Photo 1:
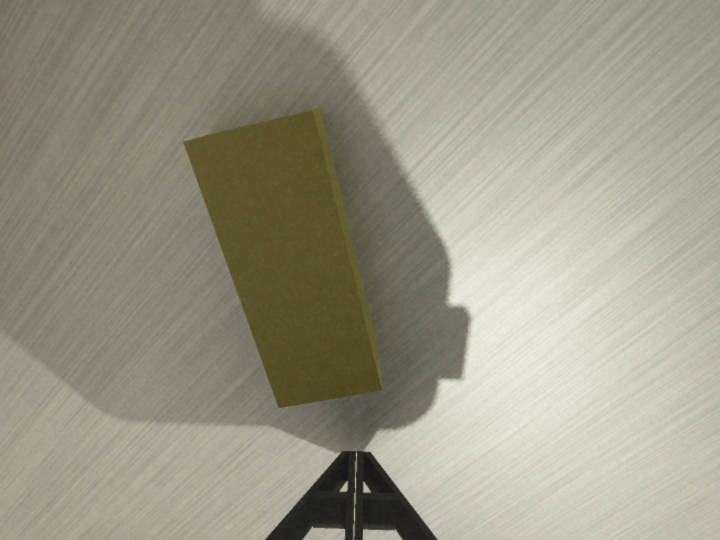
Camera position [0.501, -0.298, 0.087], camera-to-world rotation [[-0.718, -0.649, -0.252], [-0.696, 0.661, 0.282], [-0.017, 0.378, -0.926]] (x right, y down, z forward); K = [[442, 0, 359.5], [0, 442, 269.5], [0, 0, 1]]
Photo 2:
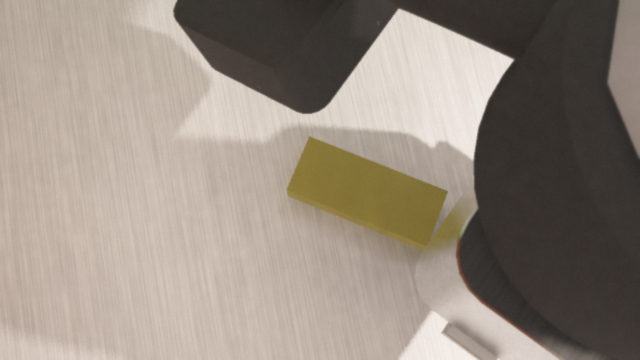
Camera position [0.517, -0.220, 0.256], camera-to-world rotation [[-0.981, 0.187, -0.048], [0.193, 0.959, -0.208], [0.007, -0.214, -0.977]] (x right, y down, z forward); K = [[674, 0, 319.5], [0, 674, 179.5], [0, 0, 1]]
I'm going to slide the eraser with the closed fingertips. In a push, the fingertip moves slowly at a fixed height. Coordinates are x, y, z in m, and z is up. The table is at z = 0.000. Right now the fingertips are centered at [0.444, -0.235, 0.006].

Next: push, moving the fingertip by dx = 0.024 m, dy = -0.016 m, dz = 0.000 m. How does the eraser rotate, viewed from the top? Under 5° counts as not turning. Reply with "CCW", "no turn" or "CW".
no turn

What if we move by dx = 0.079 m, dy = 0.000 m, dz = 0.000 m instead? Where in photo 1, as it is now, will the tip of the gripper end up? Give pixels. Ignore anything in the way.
[69, 251]
